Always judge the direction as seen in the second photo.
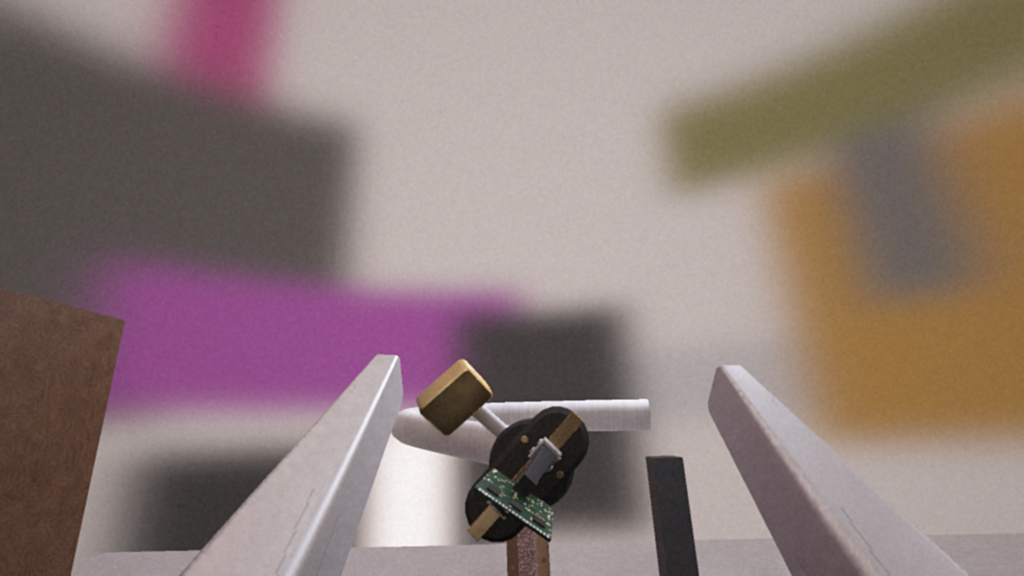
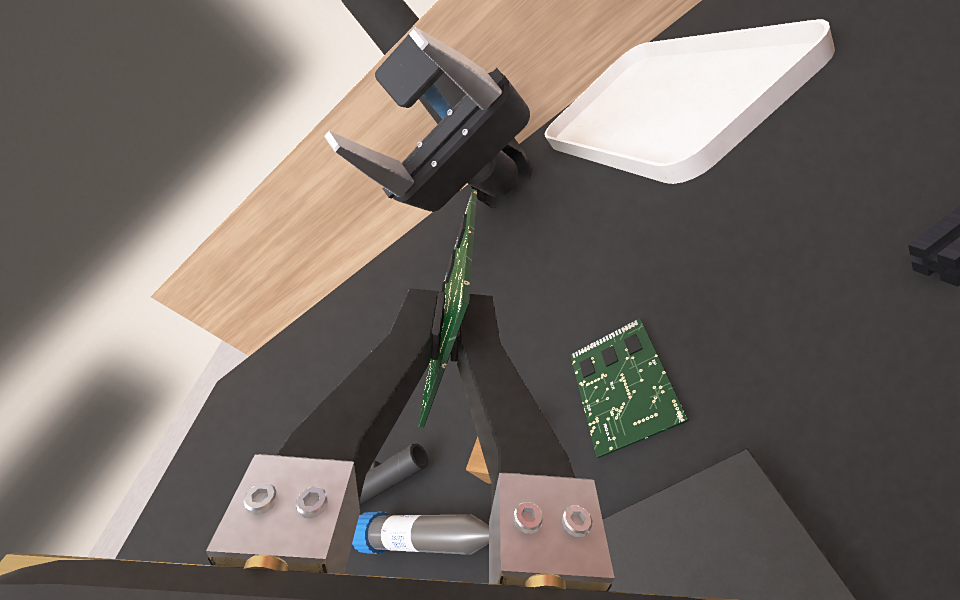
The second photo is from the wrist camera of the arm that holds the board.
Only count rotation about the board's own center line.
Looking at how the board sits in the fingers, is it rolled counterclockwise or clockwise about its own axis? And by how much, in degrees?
clockwise, 12 deg

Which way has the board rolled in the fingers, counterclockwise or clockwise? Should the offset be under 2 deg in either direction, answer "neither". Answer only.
clockwise
